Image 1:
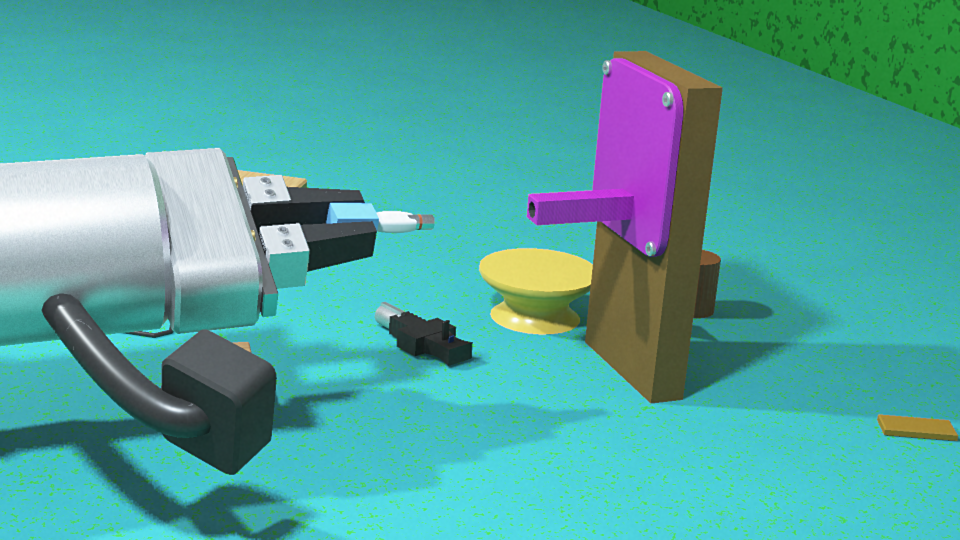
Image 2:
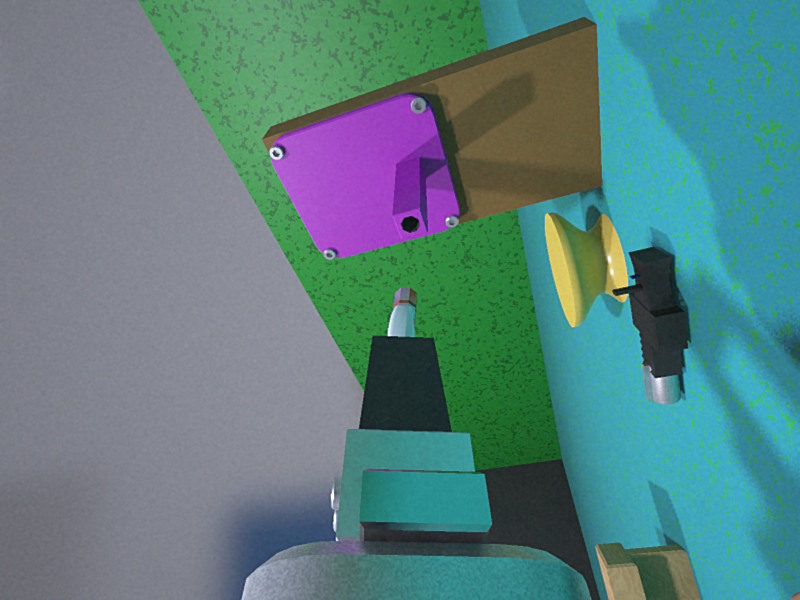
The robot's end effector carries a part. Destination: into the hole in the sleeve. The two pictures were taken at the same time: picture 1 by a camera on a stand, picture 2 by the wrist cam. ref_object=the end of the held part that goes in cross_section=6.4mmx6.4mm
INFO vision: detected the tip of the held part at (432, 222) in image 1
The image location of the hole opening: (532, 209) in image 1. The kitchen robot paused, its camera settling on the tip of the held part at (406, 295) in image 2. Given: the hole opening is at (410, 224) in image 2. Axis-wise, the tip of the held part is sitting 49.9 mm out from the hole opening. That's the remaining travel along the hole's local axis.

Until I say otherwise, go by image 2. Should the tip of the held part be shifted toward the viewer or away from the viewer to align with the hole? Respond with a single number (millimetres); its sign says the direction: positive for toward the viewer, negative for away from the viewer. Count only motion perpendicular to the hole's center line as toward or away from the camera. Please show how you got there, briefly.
Image 2: leading end at (406, 295), hole at (410, 224)
Image 1: leading end at (432, 222), hole at (532, 209)
Let g be the gap along the axis, d the offset away from image 2's camera, and s the offset to the right in image 2
s ≈ -0.9 mm
In image 2 it looks 21.0 mm out along the axis: 0.52 g + 0.85 d = 21.0
In image 1 it looks 43.8 mm out along the axis: 0.92 g + 0.31 d + 0.24 s = 43.8
Solving: g = 49.8 mm, d = -5.7 mm
So: -5.7
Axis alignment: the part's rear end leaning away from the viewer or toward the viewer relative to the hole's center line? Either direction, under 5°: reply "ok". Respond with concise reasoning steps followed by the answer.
If it were straight, the part would be seen about 40° from end-on
It's seen about 41° from end-on
Its rear end leans 41 - 40 = 1° away from the viewer, so its leading end points toward the viewer
So: ok
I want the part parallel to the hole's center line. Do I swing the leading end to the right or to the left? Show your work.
Leading end at (406, 295)
10 mm back along its center line: (403, 318)
If it were straight, that would be at (406, 318)
The difference has a component of 2.1 px to the left
At about 3.52 px/mm, that's 2.1 / 3.52 = 0.6 mm
Its rear end leans asin(0.6 / 10) = 3° that way, so its leading end points to the right
So: Left
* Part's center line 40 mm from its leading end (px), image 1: (344, 222)
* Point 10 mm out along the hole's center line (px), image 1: (511, 210)
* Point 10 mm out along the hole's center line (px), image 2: (410, 238)
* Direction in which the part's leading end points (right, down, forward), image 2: [0.09, -0.67, 0.74]
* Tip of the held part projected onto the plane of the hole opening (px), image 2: (408, 211)
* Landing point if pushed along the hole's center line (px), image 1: (536, 215)
